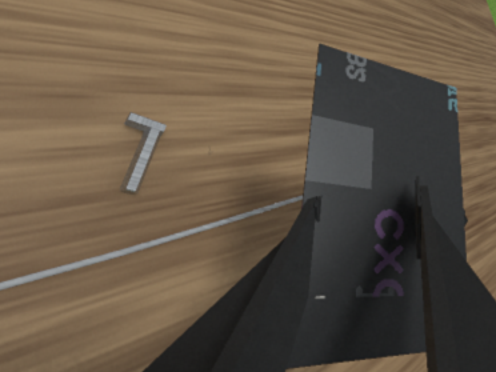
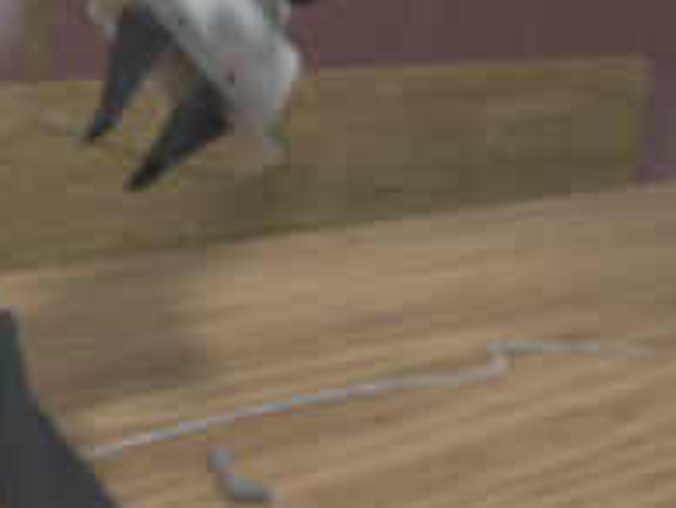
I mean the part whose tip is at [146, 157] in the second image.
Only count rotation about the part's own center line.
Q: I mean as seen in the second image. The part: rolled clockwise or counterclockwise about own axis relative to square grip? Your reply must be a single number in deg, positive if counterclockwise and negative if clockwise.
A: +32

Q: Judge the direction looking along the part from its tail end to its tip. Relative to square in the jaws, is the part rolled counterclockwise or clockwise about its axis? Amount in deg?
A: 32 degrees clockwise

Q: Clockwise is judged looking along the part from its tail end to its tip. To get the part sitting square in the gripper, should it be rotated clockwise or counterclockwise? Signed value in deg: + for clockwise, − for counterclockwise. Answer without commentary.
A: -32

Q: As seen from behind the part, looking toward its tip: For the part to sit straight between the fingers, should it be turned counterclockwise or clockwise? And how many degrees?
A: 32 degrees counterclockwise
